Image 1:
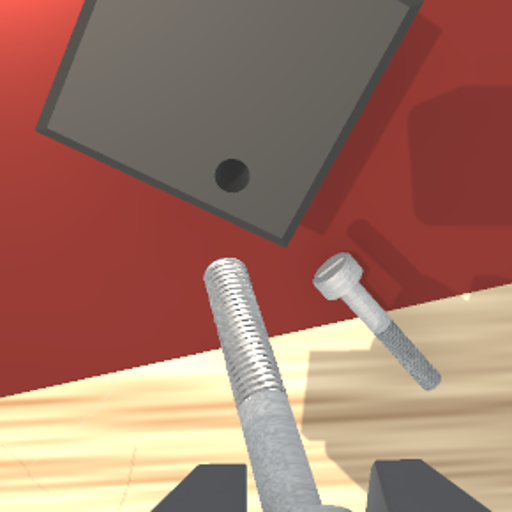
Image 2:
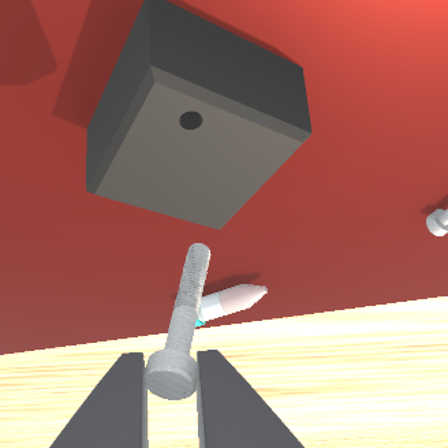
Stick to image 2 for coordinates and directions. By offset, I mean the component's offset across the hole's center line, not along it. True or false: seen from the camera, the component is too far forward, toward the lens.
True
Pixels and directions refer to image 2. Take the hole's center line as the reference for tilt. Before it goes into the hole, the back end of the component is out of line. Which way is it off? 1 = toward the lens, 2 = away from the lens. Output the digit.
1
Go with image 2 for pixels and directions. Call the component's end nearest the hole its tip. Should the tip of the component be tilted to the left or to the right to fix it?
The tip should be tilted to the left.
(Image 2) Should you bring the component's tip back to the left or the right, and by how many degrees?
The left, 11°
